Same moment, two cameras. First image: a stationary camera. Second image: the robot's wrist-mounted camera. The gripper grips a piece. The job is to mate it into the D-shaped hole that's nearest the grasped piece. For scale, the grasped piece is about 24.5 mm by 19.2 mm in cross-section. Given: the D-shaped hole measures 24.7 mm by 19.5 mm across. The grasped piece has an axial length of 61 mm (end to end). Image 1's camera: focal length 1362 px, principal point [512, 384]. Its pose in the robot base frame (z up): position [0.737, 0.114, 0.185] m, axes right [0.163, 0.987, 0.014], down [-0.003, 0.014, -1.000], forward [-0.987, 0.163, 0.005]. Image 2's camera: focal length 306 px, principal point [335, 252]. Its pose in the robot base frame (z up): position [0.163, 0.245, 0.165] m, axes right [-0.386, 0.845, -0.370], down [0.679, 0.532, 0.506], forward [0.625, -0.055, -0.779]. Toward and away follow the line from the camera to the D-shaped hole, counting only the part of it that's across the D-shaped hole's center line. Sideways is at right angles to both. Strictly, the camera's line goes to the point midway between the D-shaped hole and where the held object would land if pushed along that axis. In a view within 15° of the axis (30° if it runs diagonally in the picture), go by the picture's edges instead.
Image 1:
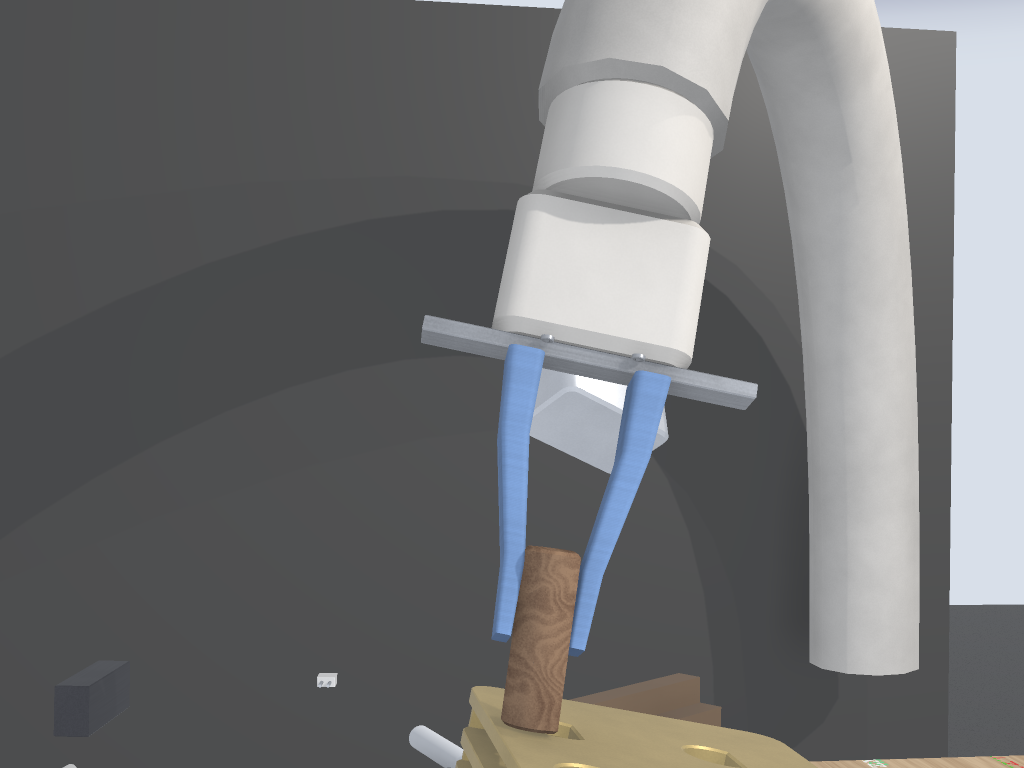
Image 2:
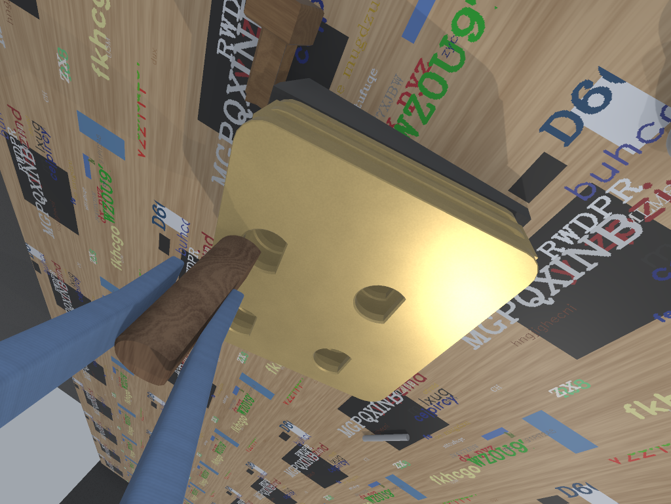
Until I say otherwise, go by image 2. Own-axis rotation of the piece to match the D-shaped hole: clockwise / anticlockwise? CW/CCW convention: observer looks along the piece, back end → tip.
anticlockwise
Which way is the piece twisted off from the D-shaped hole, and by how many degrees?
Clockwise, 7°
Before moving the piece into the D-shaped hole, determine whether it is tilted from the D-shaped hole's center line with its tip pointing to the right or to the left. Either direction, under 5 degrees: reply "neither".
neither
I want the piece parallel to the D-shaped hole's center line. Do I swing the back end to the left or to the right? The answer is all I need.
right
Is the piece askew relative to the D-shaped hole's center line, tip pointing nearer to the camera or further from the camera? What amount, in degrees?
further, 2 degrees
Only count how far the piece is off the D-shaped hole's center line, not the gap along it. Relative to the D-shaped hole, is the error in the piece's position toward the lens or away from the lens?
Away from the lens
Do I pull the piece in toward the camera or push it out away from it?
Pull it in toward the camera, 9 mm.
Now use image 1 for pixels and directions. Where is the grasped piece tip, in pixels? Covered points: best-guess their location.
[535, 726]
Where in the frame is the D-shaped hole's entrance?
[557, 728]
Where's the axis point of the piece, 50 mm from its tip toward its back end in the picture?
[554, 582]
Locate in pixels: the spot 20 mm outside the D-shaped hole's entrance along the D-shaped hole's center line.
[568, 672]
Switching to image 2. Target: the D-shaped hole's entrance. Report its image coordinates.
[265, 252]
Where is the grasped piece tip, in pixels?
[242, 256]
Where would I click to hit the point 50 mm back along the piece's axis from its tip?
[171, 337]
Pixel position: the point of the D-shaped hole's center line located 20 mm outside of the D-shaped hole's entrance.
[247, 281]
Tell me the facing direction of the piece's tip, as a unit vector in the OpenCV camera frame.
[0.24, -0.54, 0.81]
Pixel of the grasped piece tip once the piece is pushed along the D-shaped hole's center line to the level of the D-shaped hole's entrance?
[242, 255]
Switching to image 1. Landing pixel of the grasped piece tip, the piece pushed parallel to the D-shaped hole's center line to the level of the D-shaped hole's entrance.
[534, 729]
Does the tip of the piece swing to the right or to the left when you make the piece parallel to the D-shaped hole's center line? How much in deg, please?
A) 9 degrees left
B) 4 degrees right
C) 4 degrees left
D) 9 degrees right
C
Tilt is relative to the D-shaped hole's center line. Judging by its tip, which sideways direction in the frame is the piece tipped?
Right
